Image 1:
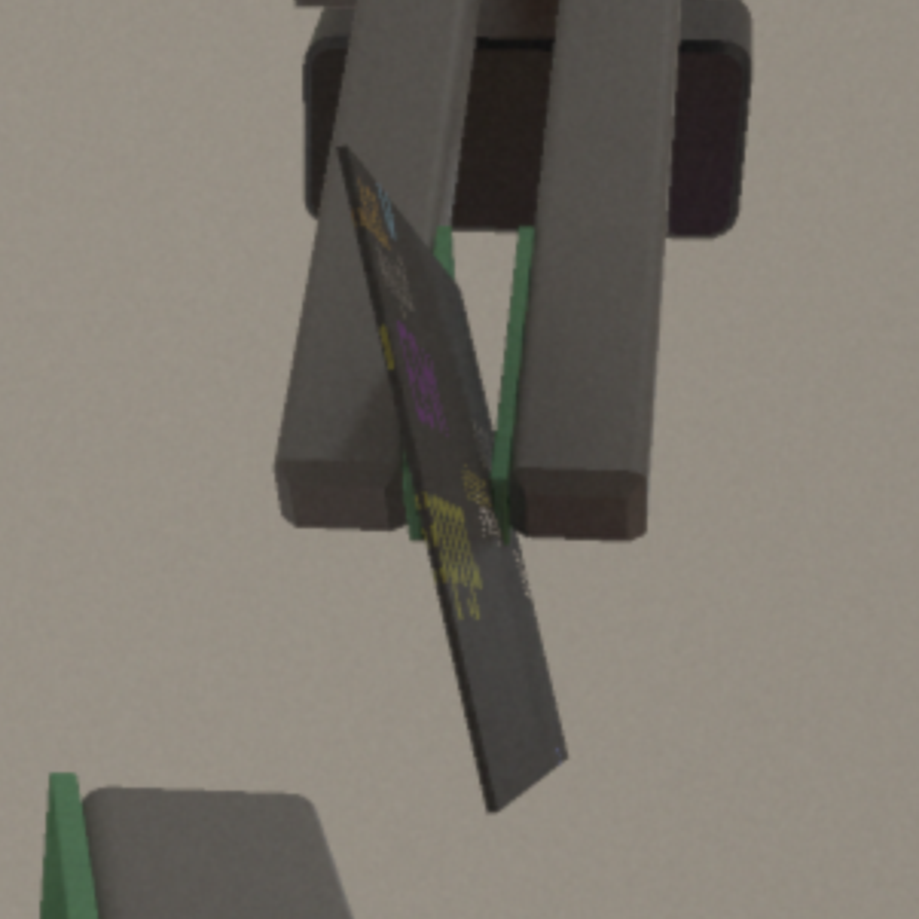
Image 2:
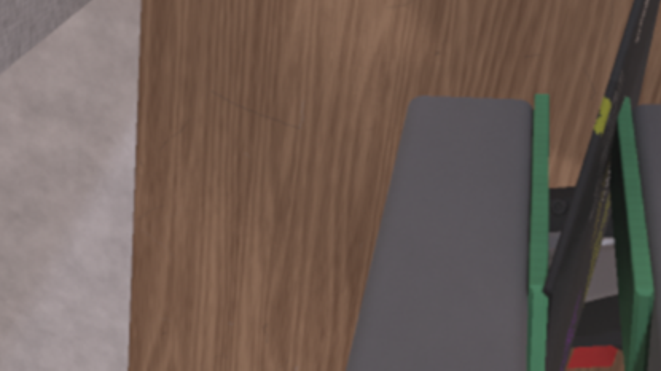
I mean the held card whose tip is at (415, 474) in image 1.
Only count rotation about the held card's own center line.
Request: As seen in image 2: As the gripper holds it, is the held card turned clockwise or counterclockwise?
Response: clockwise

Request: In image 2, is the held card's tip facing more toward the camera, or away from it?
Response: away

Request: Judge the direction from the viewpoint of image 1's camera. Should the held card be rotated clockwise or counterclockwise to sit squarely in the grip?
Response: clockwise

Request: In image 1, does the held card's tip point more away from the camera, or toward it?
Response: toward
